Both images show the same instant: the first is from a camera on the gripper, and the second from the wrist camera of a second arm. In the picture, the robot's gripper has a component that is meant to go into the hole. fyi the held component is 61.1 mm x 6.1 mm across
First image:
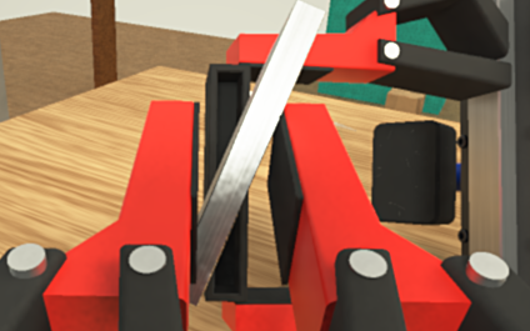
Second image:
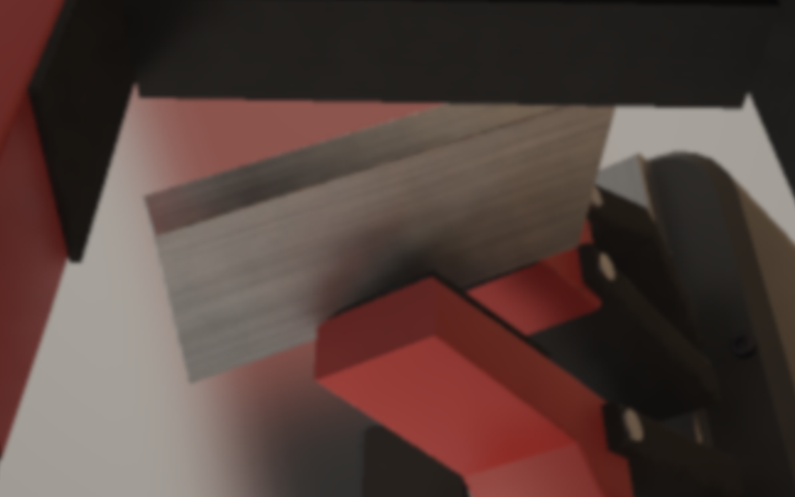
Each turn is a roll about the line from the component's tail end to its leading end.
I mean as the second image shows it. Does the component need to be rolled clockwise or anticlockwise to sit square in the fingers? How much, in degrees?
23° clockwise
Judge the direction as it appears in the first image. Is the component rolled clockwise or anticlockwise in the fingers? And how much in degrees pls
23° clockwise
